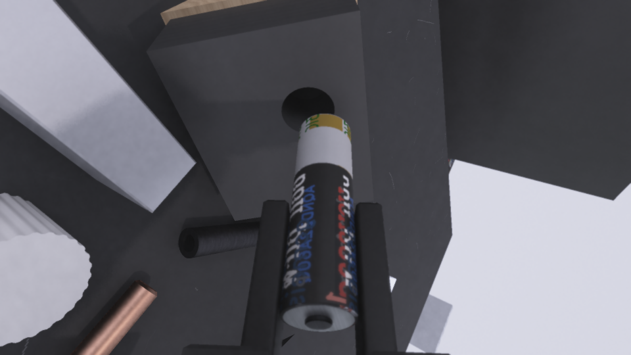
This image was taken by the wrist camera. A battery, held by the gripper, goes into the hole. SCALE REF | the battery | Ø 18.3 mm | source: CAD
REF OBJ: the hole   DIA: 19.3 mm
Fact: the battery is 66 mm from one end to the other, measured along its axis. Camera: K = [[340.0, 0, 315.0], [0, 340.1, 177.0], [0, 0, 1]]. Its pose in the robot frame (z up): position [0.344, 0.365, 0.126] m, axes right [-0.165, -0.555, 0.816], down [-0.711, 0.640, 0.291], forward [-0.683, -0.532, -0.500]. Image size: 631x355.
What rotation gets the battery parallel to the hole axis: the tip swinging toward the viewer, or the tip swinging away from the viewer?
away

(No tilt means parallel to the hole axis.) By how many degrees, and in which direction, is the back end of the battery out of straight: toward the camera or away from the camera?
4°, away from the camera

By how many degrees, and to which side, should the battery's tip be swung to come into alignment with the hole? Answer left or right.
5 degrees, left

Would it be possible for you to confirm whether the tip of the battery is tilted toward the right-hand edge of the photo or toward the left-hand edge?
It is tilted toward the right-hand edge.

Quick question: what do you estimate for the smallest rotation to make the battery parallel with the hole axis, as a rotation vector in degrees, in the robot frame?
[6, 2, -3]

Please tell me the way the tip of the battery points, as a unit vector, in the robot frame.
[0.06, -0.85, -0.52]

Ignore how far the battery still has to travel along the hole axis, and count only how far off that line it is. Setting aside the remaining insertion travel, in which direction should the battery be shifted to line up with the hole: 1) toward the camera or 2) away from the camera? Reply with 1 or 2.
1

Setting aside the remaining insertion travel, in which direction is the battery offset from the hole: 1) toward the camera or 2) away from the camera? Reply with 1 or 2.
2

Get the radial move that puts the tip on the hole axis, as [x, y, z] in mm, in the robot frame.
[5.7, 2.9, -3.8]

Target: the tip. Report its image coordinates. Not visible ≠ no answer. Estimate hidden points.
(324, 133)

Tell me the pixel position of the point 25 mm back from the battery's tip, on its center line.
(323, 186)

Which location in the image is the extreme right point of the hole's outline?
(334, 108)

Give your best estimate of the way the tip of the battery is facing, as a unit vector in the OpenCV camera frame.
[0.04, -0.74, 0.67]

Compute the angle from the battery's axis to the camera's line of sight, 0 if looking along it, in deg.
41°

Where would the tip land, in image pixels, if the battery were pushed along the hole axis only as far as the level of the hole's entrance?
(323, 122)

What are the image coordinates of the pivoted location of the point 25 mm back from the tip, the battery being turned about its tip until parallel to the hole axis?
(330, 182)

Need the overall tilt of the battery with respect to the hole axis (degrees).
7°
